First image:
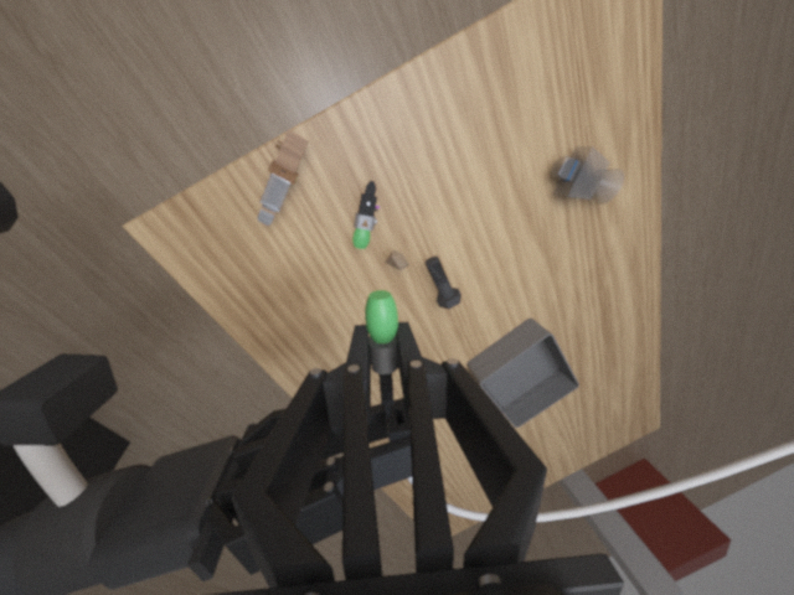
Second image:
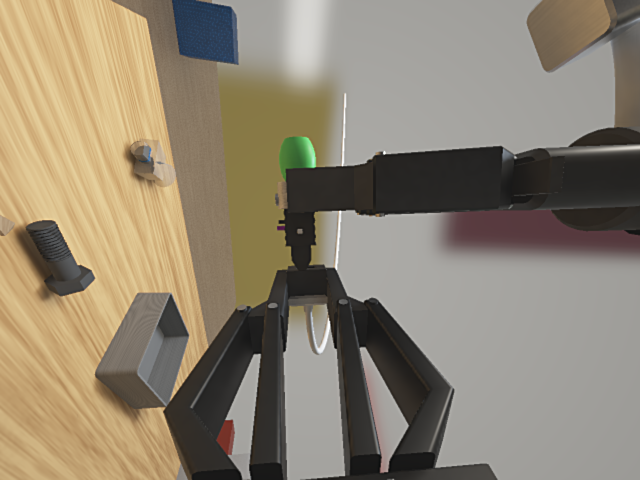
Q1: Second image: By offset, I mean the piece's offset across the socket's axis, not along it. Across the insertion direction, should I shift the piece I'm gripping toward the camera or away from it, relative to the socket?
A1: I should shift it away from the camera.
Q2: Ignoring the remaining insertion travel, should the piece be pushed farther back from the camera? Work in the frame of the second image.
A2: Yes.
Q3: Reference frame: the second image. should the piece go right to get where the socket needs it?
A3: yes
